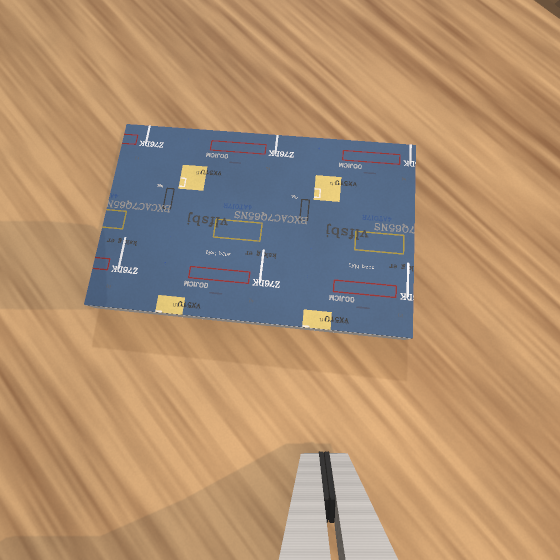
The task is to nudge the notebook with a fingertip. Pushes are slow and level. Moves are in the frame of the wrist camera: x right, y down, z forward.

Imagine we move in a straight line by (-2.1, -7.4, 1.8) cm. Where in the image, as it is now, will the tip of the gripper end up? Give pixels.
(269, 268)

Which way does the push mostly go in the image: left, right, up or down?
up

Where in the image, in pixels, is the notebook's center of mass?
(258, 226)

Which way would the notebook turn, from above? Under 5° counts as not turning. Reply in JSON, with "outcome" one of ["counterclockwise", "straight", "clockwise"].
{"outcome": "straight"}
